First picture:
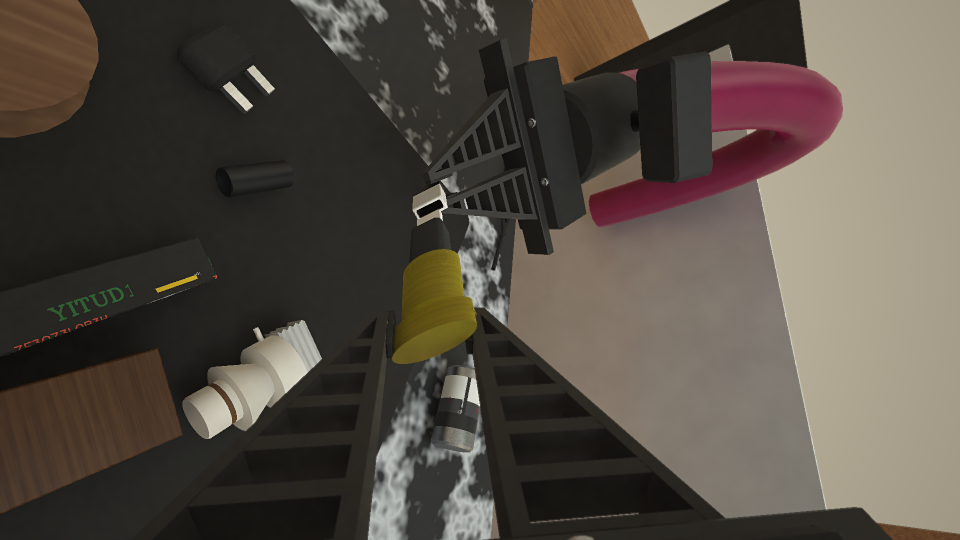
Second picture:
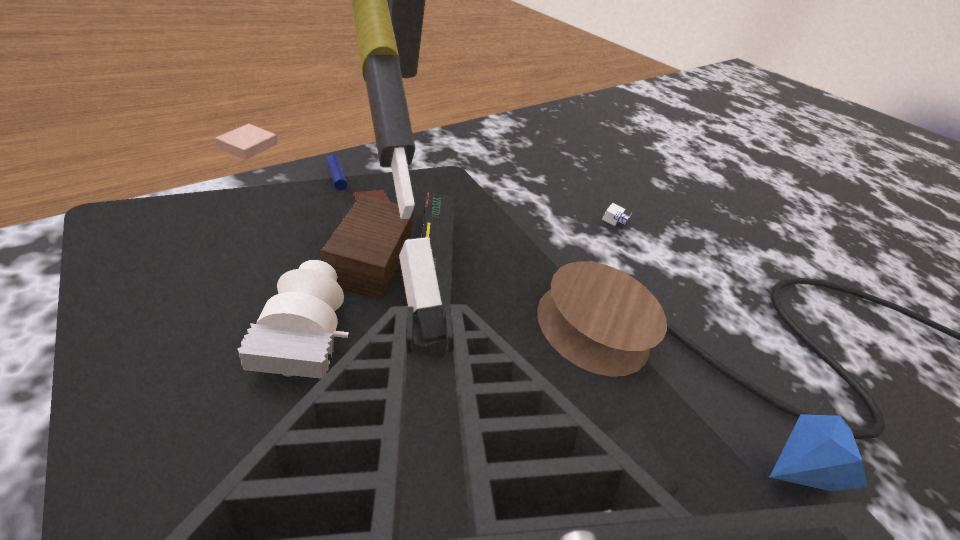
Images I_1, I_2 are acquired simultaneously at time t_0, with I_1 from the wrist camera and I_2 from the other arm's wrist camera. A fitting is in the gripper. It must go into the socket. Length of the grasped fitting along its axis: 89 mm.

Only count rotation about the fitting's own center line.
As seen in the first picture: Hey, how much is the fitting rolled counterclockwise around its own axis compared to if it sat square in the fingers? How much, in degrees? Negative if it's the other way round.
+27

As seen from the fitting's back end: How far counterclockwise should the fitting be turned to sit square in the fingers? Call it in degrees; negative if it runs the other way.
-27

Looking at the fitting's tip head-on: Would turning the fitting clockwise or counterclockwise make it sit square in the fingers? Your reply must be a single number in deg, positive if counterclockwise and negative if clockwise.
+27
